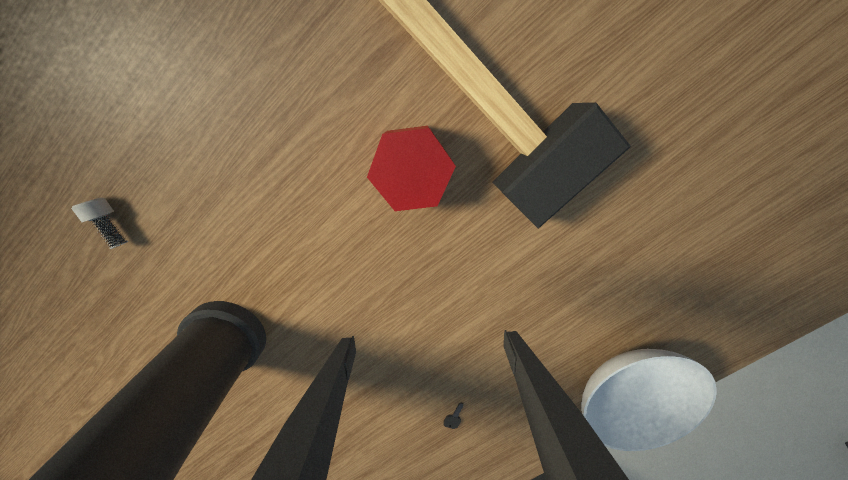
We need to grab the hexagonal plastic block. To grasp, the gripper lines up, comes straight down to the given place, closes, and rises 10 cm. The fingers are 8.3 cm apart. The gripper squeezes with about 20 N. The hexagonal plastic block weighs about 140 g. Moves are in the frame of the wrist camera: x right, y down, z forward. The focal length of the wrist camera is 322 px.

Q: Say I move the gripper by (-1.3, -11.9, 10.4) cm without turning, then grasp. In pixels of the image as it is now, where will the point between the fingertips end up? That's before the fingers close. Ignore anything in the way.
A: (412, 168)

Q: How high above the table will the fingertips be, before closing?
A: 2.4 cm

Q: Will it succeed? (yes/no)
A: yes

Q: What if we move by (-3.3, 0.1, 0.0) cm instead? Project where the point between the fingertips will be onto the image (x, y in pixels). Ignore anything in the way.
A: (370, 343)

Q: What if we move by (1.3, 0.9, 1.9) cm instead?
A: (449, 345)
